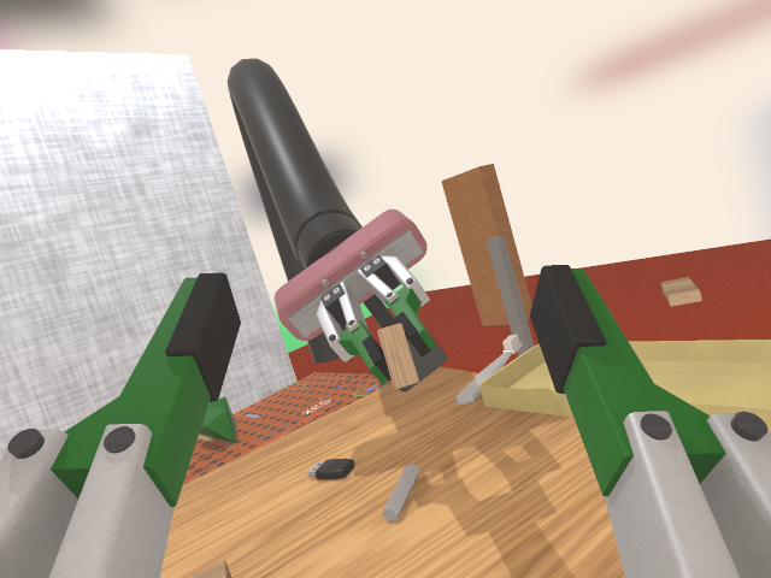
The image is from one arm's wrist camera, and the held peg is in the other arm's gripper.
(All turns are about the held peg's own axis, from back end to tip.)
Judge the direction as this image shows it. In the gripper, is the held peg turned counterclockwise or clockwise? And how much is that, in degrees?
Clockwise, 19°
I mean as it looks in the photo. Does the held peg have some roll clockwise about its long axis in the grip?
Yes
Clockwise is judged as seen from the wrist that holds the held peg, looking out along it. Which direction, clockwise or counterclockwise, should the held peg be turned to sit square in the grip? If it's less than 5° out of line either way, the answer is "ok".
Clockwise
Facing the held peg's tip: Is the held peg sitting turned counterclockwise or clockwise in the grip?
Clockwise
